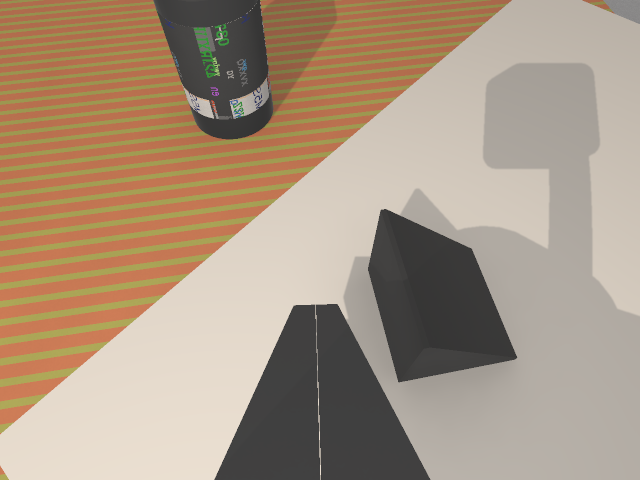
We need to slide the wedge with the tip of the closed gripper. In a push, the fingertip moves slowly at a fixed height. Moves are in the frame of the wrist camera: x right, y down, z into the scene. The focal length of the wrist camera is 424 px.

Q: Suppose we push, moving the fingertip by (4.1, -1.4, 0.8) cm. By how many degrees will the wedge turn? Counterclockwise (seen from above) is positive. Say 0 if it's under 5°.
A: 0

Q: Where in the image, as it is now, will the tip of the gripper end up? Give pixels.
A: (434, 275)
